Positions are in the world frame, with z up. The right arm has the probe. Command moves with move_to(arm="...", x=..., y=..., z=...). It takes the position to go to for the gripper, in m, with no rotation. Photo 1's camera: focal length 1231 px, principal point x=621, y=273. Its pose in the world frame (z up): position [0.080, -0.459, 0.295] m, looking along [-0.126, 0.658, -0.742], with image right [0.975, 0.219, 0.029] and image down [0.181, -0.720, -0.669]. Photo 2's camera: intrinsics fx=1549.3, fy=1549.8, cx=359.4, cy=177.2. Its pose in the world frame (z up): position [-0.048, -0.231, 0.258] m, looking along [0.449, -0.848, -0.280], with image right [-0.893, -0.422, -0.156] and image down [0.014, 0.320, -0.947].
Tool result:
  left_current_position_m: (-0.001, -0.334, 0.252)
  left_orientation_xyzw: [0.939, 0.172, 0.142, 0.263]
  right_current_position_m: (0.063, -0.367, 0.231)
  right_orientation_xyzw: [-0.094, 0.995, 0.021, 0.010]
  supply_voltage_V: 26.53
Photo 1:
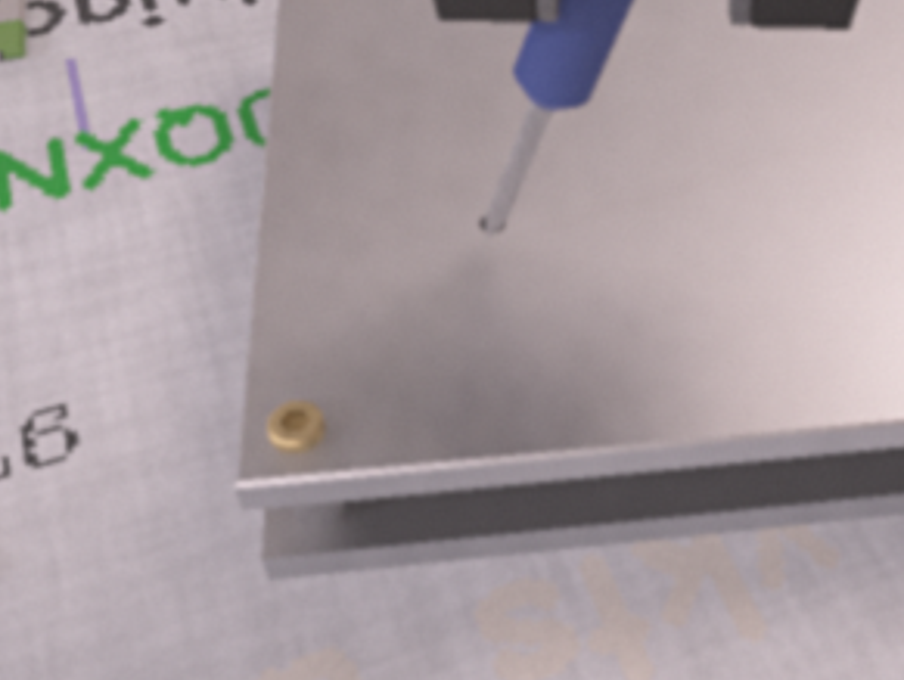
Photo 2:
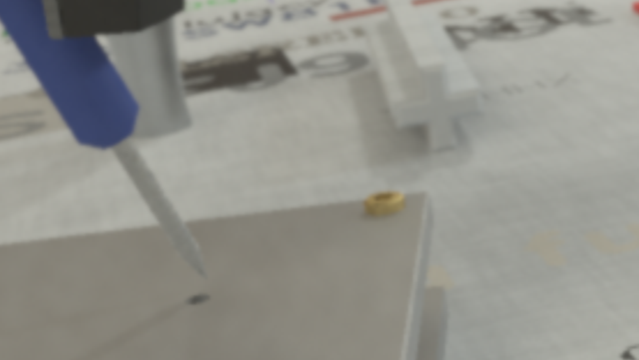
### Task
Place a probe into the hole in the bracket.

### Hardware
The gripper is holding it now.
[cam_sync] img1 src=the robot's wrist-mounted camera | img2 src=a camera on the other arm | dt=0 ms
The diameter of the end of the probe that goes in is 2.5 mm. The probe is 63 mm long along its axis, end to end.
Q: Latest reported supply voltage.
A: 26.53 V

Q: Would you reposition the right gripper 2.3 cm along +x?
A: move_to(arm="right", x=0.086, y=-0.367, z=0.231)
